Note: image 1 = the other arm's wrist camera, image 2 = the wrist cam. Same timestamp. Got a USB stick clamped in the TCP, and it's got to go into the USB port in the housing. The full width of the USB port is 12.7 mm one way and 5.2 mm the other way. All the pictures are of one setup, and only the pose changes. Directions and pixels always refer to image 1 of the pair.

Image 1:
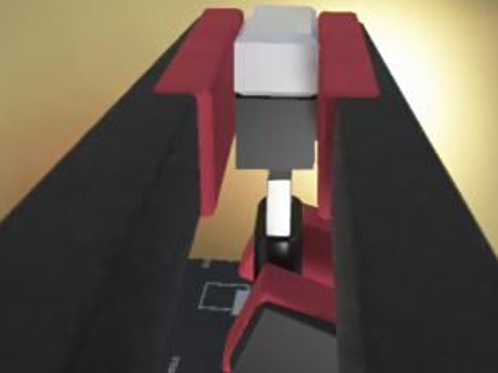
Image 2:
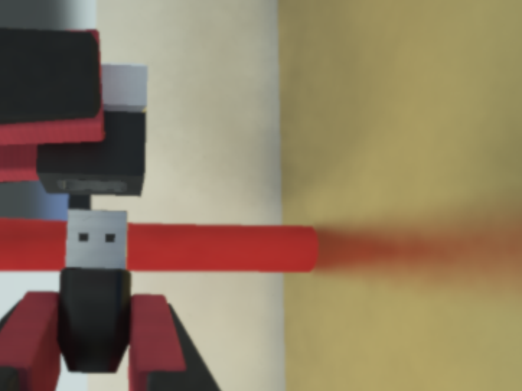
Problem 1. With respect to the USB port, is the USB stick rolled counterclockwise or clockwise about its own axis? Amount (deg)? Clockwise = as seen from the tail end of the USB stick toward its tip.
0 degrees

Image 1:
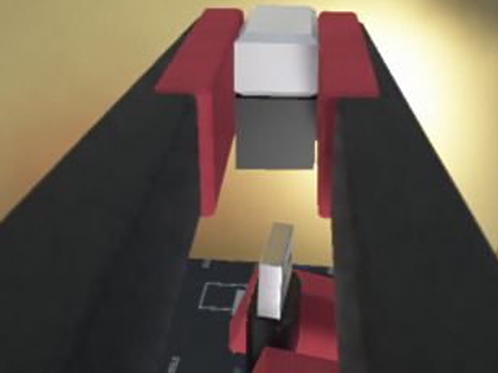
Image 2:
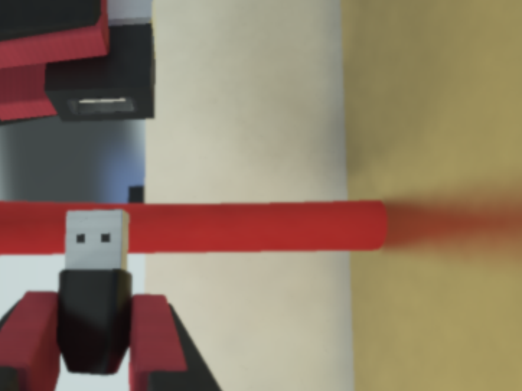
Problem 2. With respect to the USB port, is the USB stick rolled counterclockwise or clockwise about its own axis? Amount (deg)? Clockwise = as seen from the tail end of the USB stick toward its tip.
Counterclockwise, 9 degrees

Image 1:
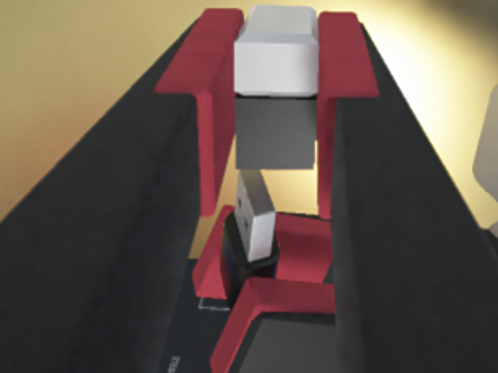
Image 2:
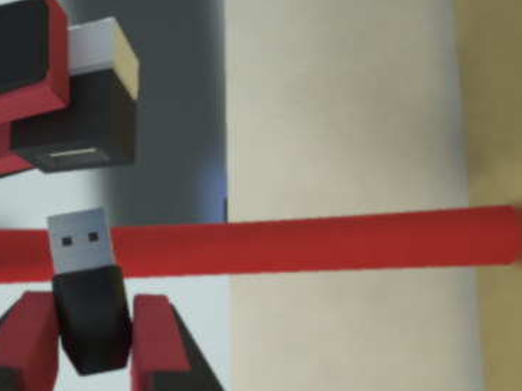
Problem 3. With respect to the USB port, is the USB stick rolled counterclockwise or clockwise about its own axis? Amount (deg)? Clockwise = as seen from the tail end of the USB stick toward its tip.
Clockwise, 22 degrees

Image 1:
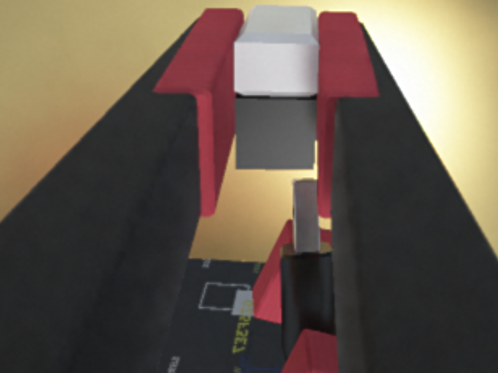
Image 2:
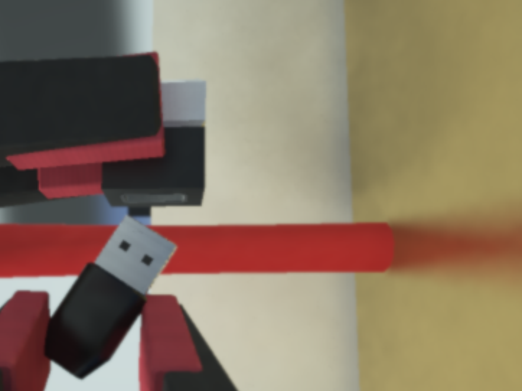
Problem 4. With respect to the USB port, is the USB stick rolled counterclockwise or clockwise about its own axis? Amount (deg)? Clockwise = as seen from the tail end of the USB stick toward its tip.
Clockwise, 3 degrees
